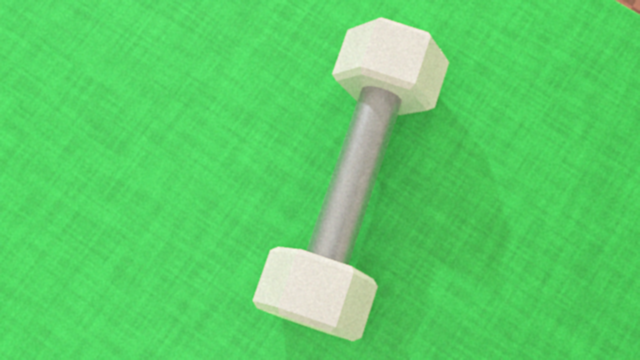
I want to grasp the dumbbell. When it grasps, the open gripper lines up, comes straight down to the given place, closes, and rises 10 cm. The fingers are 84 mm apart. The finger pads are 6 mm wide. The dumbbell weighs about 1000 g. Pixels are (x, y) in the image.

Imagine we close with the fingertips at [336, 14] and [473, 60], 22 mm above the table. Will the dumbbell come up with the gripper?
No
